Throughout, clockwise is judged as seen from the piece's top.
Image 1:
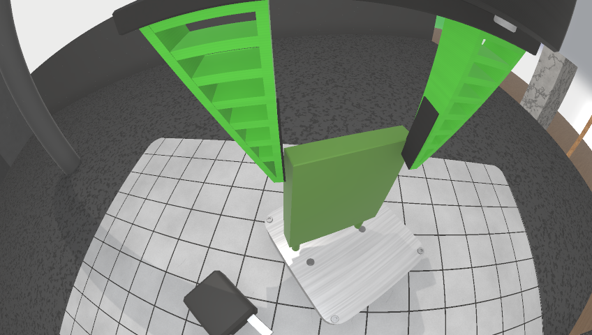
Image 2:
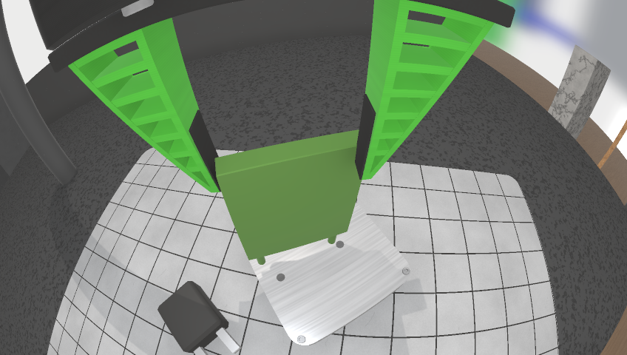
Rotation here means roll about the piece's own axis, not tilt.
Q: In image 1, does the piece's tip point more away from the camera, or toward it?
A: Away
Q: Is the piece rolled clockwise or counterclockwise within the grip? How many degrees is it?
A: 15° counterclockwise
